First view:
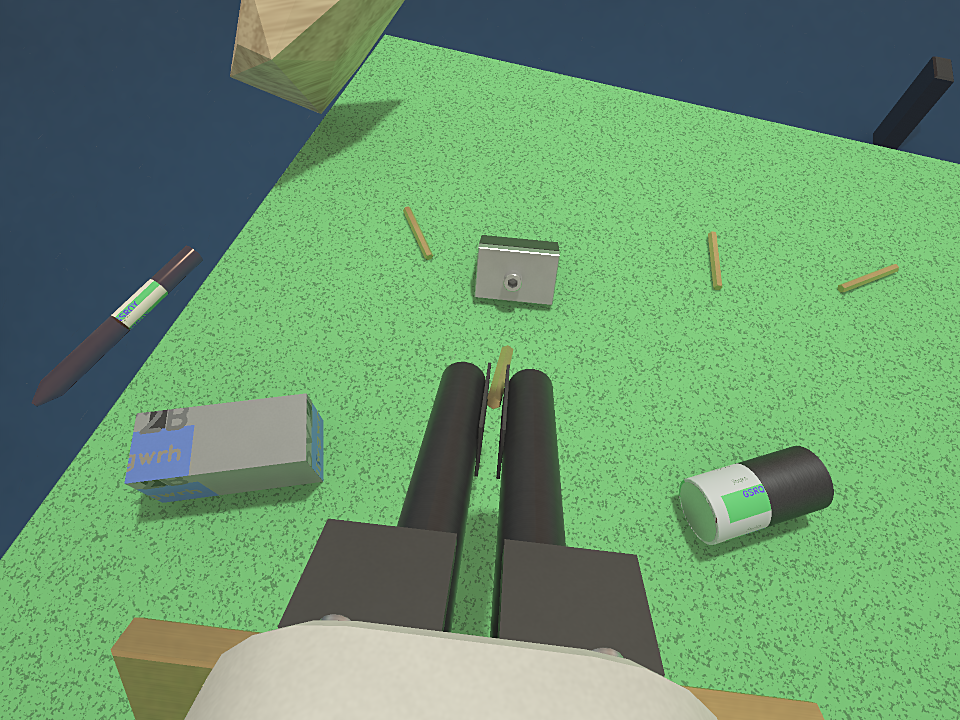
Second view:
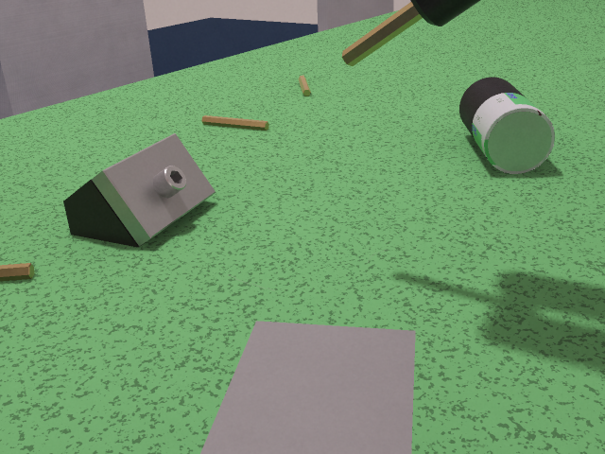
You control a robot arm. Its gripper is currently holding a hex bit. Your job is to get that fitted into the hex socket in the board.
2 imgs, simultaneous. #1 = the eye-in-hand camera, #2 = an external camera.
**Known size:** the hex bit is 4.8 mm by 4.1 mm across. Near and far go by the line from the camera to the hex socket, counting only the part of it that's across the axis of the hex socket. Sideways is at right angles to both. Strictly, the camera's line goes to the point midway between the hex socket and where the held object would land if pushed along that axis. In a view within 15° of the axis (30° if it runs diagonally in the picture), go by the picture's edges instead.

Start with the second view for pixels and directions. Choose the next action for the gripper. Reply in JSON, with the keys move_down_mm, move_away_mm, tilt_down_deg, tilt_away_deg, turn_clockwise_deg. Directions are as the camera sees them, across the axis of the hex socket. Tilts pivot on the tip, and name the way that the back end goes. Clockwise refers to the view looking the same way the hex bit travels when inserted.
{"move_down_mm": -0.7, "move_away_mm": 0.0, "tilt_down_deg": 0, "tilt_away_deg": 4, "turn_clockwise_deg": 0}
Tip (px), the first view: [507, 350]
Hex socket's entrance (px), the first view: [512, 283]
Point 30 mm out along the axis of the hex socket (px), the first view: [510, 305]
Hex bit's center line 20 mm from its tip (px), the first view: [500, 377]
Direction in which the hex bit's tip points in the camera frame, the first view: [0.16, -0.44, 0.88]
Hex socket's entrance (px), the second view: [176, 177]
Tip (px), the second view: [346, 59]
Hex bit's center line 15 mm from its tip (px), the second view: [391, 28]
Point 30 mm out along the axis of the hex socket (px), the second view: [237, 133]
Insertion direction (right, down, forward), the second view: [-0.72, 0.40, 0.57]
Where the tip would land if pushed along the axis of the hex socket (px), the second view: [177, 178]
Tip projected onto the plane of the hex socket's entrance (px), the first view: [512, 284]

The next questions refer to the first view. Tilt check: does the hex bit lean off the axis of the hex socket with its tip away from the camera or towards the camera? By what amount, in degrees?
0°
